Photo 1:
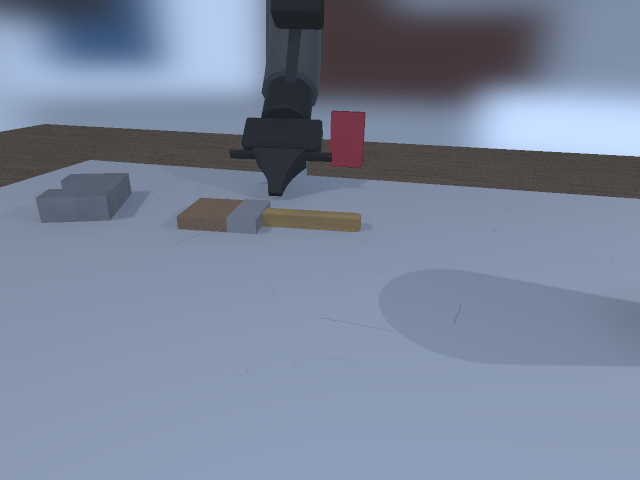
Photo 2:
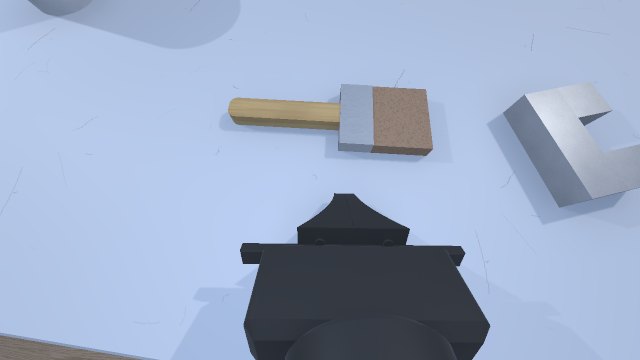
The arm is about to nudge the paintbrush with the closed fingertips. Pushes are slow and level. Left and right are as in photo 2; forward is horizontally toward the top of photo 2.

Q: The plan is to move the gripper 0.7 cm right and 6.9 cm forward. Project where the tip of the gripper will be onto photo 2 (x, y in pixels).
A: (348, 116)

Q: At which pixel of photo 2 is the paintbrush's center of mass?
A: (349, 117)

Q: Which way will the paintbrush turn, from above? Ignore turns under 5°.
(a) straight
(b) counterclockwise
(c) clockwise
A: a
